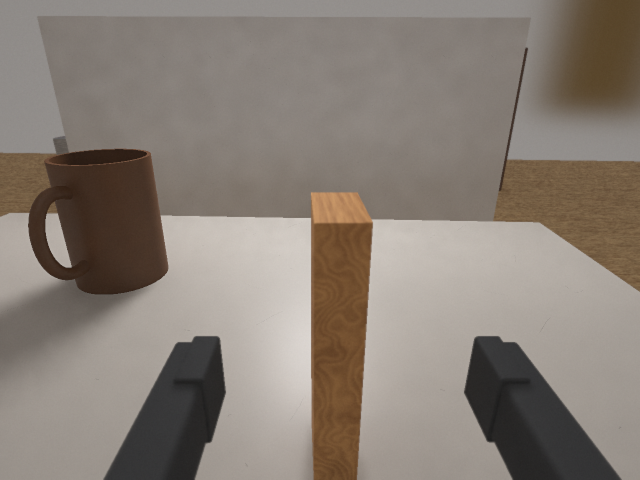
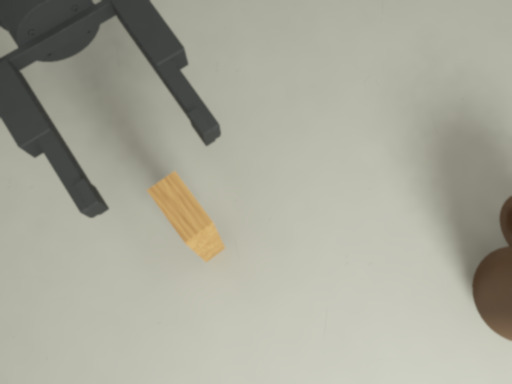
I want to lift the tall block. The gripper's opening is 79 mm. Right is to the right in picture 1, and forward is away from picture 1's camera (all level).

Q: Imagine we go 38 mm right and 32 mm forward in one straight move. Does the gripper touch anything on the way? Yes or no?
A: Yes
